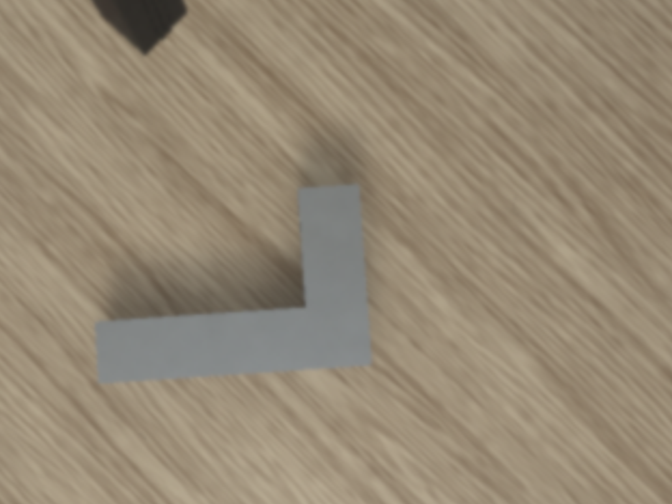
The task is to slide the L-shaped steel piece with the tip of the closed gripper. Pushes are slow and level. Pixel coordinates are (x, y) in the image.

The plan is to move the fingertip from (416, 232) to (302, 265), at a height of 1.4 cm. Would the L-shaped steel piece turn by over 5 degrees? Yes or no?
Yes
